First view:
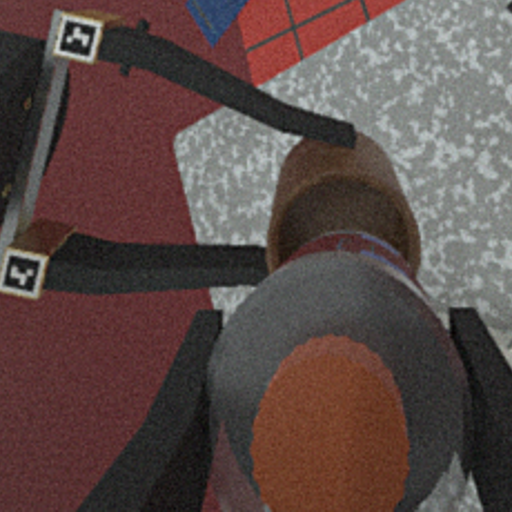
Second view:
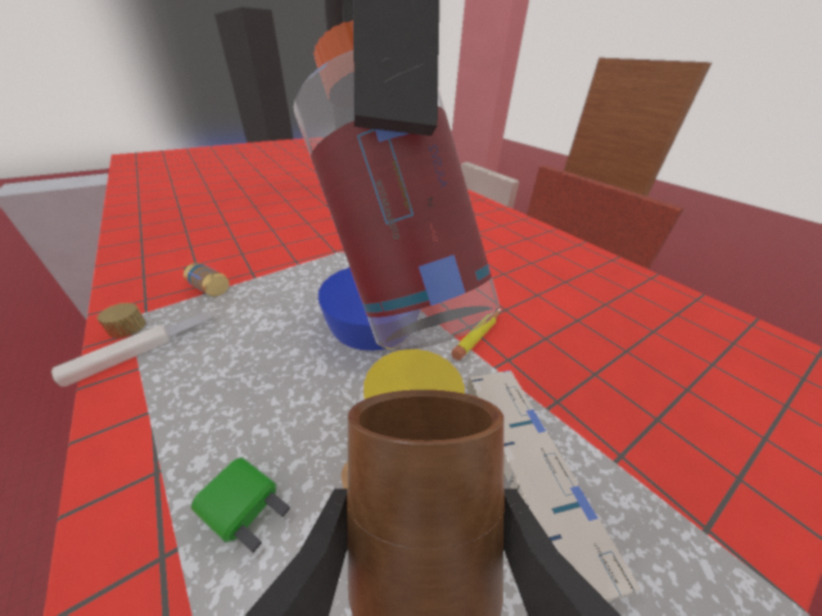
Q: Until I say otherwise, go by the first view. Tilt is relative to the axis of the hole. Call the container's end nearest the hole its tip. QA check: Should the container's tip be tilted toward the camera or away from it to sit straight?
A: The tip should be tilted 20° toward the camera.
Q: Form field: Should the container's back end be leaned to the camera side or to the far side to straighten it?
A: The back end should be leaned 20° to the far side.
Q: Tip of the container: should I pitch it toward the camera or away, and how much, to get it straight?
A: Toward, 20°
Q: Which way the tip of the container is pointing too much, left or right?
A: It points too much to the right.
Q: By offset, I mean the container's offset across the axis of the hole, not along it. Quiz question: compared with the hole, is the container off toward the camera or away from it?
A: Away from it
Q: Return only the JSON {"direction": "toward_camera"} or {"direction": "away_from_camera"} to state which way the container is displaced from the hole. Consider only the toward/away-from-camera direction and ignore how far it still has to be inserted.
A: {"direction": "away_from_camera"}
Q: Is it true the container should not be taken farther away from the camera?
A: Yes
